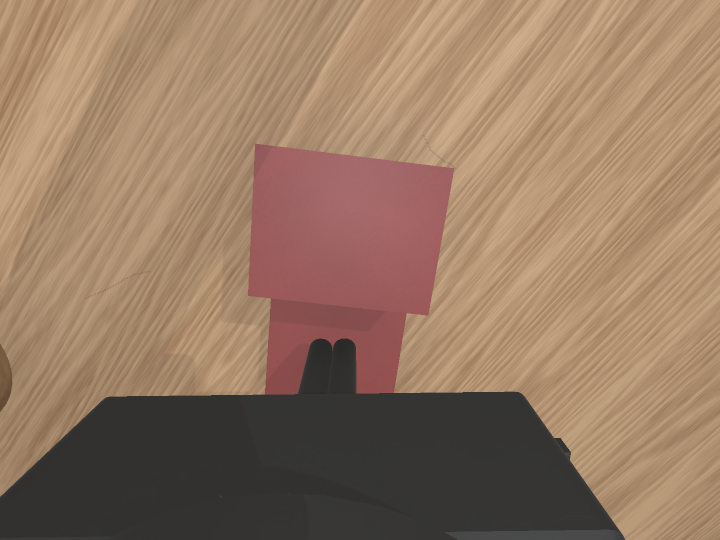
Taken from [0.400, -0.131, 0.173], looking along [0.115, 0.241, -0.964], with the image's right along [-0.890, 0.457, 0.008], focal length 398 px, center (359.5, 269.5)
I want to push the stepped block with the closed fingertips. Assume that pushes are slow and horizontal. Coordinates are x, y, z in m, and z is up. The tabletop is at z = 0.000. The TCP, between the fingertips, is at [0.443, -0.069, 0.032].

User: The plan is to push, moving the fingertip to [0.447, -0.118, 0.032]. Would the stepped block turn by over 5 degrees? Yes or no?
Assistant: Yes

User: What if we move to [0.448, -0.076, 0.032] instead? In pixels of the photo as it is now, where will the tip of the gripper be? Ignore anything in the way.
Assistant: [311, 348]

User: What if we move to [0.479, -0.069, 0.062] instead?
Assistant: [231, 448]
